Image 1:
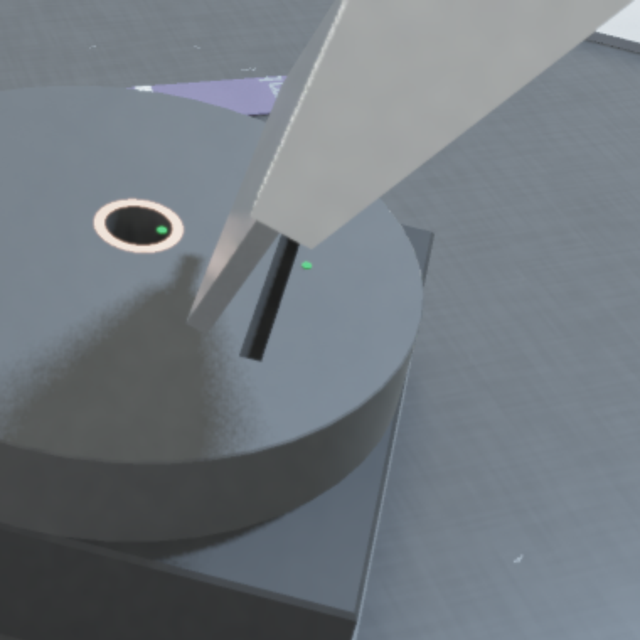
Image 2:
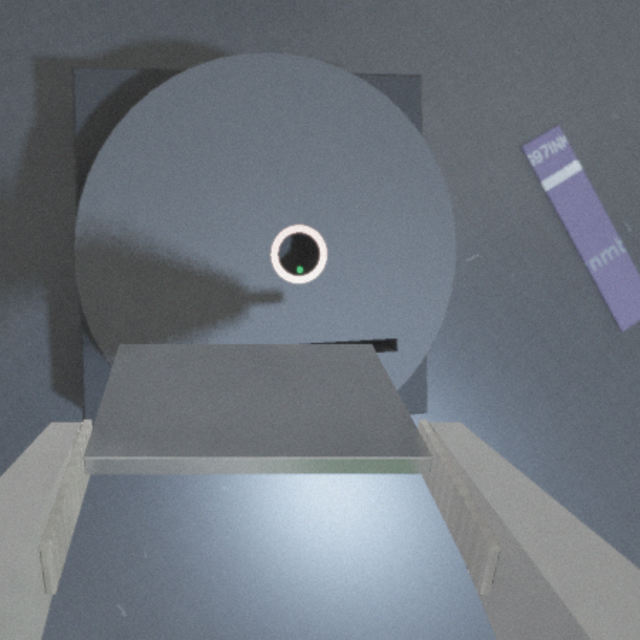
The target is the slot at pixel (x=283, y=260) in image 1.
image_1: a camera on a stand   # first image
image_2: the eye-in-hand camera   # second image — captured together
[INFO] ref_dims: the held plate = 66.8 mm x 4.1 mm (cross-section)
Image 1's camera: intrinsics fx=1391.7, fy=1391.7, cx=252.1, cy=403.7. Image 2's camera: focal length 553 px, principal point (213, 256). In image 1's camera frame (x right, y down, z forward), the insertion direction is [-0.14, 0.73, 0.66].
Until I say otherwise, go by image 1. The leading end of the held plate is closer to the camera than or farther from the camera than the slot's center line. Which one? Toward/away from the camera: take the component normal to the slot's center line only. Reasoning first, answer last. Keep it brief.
Image 1: leading end at (246, 200), slot at (283, 260)
Image 2: leading end at (245, 350), slot at (301, 350)
Let g be the gap along the axis, d the offset away from image 1's camera, and s the offset to the right in image 1
s ≈ -9.1 mm
In image 1 it looks 9.4 mm out along the axis: 0.81 g + 0.58 d + 0.01 s = 9.4
In image 2 it looks 7.6 mm across the axis (down is positive): -0.61 d + 0.79 s = 7.6
Solving: g = 29.1 mm, d = -24.2 mm
=> closer
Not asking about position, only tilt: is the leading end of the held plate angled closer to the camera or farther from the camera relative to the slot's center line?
farther
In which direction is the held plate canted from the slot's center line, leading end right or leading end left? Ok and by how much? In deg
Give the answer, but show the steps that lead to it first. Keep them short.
Leading end at (246, 200)
10 mm back along its center line: (269, 165)
If it were straight, that would be at (254, 153)
The difference has a component of 17.3 px right
At about 5.65 px/mm, that's 17.3 / 5.65 = 3.1 mm
Its back end leans asin(3.1 / 10) = 18° that way, so its leading end points left
=> left, 18°
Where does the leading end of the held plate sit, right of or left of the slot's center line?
left
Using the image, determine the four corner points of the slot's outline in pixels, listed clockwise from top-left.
(301, 176), (320, 180), (261, 361), (238, 356)
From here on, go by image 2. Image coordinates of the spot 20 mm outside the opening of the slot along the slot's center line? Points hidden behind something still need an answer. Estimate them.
(323, 363)
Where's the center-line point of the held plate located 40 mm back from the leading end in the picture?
(256, 452)
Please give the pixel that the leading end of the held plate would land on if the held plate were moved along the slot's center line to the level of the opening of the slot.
(225, 333)
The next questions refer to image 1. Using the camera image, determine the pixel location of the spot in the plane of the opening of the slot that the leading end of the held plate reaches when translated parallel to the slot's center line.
(225, 323)
